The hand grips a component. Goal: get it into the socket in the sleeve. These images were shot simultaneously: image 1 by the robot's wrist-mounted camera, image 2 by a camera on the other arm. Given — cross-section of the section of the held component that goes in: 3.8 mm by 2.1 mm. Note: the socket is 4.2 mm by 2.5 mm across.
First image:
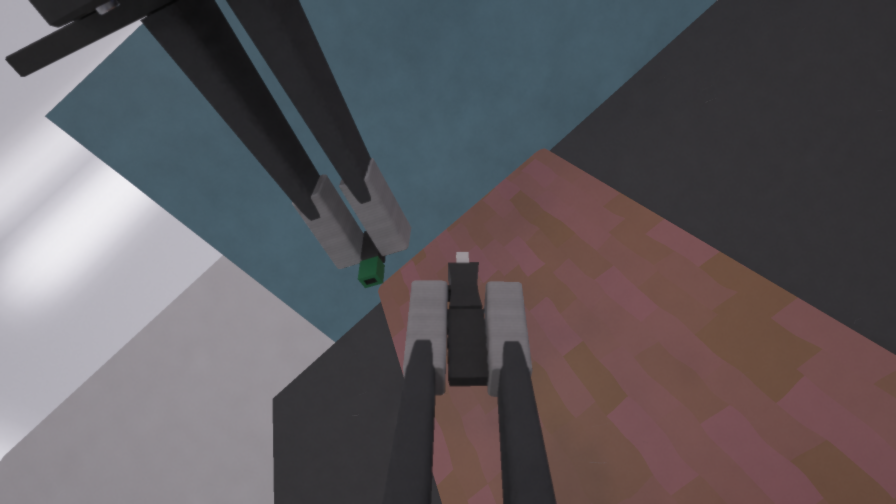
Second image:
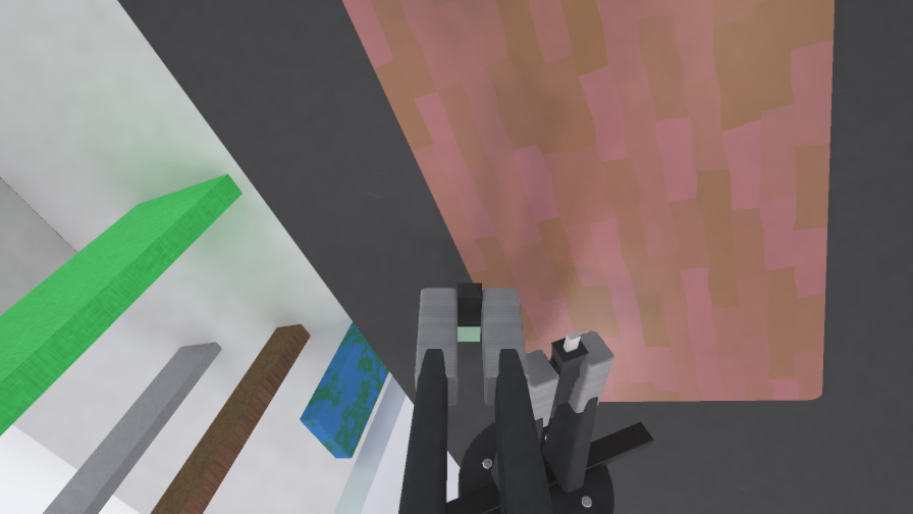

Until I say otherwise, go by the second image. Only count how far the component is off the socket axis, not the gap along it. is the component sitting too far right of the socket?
yes
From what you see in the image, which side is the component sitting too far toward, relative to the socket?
The right
